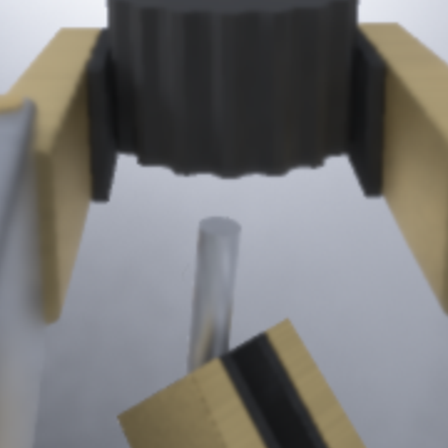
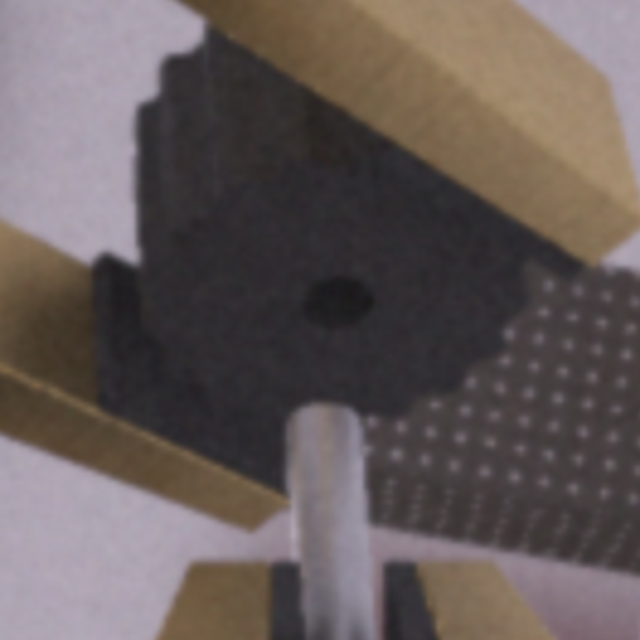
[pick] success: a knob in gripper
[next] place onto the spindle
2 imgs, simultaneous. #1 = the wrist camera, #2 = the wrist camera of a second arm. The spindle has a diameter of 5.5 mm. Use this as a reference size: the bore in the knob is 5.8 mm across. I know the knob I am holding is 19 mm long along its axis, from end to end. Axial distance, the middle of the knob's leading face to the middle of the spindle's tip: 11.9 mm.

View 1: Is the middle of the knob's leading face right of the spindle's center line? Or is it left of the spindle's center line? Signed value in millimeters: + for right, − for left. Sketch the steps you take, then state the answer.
Leading end at (232, 134), spindle at (219, 226)
Gap along the axis ≈ 11.9 mm
Pushed straight on, it lands at (224, 220)
Its miss has a component of 3.9 px right
Scale that way ≈ 7.79 px/mm
Offset = 3.9 / 7.79 = 0.5 mm
Answer: 0.5
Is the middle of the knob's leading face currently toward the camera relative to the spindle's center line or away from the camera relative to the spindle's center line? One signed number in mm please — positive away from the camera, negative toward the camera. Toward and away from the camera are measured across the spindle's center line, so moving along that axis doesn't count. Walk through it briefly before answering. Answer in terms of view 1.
View 1: leading end at (232, 134), spindle at (219, 226)
View 2: leading end at (336, 303), spindle at (323, 425)
Let g be the gap along the axis, d the offset away from view 1's camera, and s the offset to the right in view 1
s ≈ 0.5 mm
In view 1 it looks 11.5 mm out along the axis: 0.9 g + 0.43 d = 11.5
In view 2 it looks 1.6 mm across the axis (right is positive): 0.77 d + 0.64 s = 1.6
Solving: g = 12.0 mm, d = 1.7 mm
Answer: 1.7
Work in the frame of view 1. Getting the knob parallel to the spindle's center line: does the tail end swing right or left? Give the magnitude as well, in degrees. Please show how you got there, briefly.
Leading end at (232, 134)
10 mm back along its center line: (232, 57)
If it were straight, that would be at (240, 58)
The difference has a component of 8.0 px left
At about 8.1 px/mm, that's 8.0 / 8.1 = 1.0 mm
Its tail end leans asin(1.0 / 10) = 6° that way, so its leading end points right
Answer: 6° right
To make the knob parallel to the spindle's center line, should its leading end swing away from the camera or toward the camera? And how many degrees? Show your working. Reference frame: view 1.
If it were straight, the knob would be seen about 70° from end-on
It's seen about 71° from end-on
Its tail end leans 71 - 70 = 1° away from the camera, so its leading end points toward the camera
Answer: 1° away
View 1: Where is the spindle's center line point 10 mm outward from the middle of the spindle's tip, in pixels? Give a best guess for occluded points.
(227, 153)
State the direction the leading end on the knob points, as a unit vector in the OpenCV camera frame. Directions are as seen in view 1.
[0.01, 0.97, 0.24]
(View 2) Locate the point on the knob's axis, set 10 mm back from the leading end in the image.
(324, 213)
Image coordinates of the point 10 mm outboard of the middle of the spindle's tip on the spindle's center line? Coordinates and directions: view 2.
(316, 318)
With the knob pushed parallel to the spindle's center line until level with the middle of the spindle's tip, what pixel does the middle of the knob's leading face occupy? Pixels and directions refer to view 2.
(345, 429)
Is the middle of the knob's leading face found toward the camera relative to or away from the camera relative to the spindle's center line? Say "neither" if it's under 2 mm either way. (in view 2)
neither
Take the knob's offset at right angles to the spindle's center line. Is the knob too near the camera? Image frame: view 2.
No
